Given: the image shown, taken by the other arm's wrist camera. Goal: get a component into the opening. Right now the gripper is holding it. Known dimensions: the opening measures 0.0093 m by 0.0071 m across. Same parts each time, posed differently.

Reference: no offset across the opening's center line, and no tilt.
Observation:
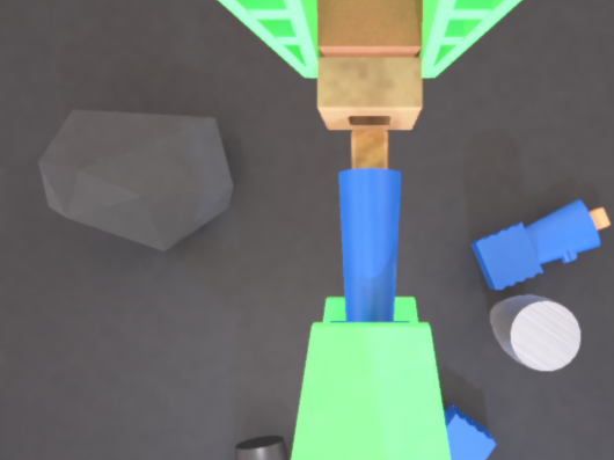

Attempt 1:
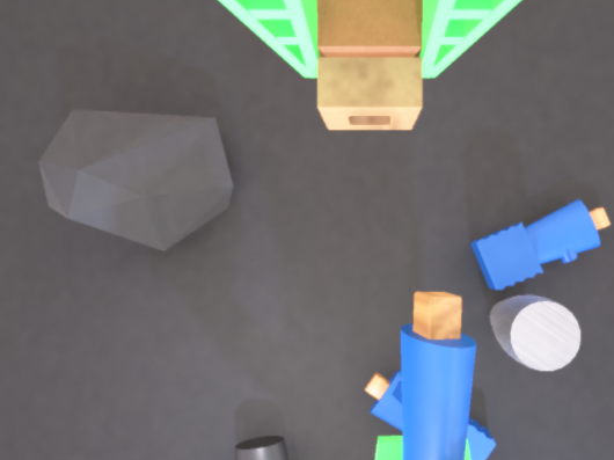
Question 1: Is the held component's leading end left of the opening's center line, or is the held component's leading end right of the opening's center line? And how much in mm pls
11.9 mm right
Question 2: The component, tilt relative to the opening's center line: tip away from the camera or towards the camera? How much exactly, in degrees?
3° away
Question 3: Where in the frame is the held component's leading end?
[437, 294]

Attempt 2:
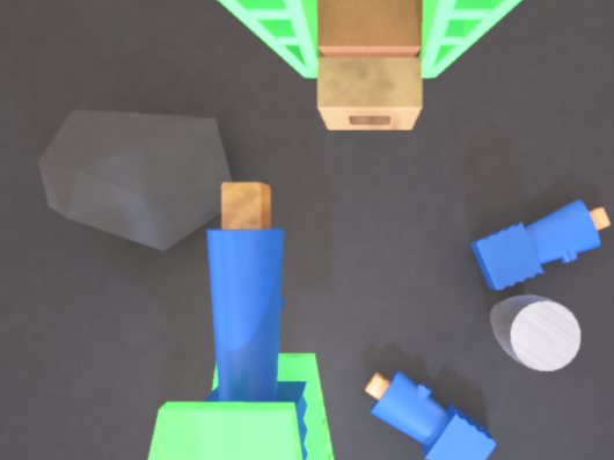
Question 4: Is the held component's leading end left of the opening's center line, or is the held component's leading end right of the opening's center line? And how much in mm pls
20.3 mm left
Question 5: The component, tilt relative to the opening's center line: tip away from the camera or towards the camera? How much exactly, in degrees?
0°
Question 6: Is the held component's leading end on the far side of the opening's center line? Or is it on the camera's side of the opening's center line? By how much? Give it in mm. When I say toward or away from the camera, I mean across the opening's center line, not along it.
6.0 mm to the camera's side
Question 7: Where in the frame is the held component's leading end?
[246, 184]

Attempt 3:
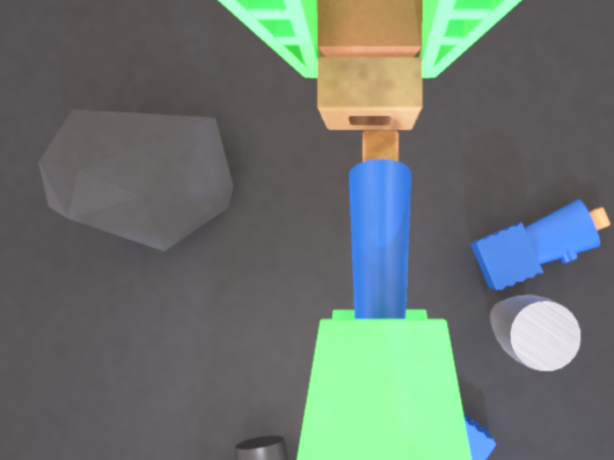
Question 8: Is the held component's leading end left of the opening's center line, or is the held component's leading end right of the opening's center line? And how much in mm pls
1.8 mm right
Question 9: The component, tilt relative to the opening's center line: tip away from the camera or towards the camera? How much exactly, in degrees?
10° away
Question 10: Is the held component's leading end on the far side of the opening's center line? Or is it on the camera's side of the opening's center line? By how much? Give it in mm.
1.4 mm to the far side
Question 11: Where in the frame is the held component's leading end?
[380, 137]

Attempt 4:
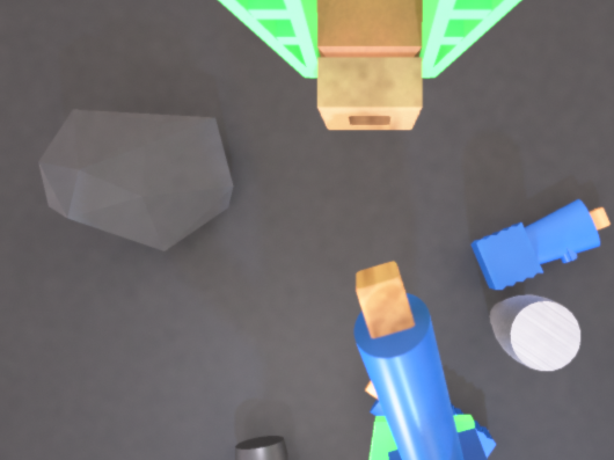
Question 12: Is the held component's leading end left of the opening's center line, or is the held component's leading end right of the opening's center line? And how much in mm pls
1.0 mm right
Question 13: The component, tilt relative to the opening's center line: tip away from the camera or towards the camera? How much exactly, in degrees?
12° towards
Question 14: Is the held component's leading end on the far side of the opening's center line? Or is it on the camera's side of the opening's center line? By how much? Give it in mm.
20.2 mm to the camera's side
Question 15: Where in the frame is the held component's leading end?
[376, 274]

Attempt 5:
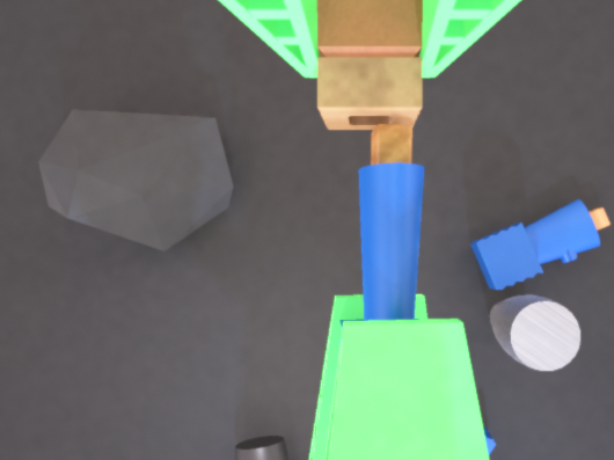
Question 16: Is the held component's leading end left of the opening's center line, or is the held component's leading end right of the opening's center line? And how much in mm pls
3.7 mm right
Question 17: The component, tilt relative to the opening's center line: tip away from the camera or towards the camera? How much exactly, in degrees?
0°
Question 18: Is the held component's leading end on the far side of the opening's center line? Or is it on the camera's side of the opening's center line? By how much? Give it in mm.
0.8 mm to the camera's side
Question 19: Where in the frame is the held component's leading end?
[391, 128]

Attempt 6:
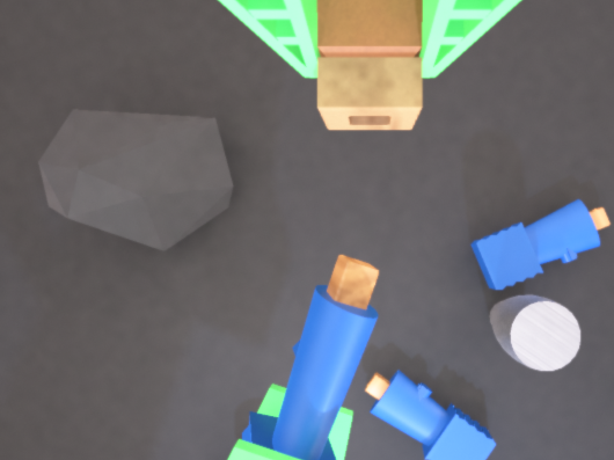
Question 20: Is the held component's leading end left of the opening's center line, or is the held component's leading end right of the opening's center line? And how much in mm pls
1.9 mm left
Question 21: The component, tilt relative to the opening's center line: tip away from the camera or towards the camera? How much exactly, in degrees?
0°
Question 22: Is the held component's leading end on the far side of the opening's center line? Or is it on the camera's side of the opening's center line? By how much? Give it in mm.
0.2 mm to the far side
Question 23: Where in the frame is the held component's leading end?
[358, 262]

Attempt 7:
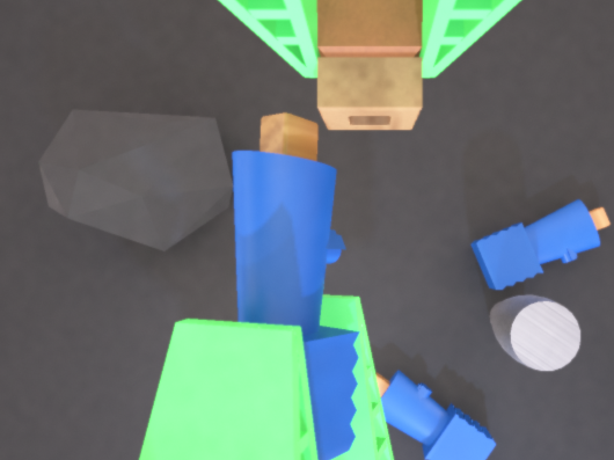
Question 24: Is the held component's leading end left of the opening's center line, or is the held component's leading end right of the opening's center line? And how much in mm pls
13.5 mm left
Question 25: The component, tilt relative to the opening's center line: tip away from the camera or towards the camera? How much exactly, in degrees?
3° away
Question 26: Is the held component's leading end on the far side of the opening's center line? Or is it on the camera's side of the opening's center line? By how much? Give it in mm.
3.0 mm to the camera's side
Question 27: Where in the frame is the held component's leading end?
[290, 120]
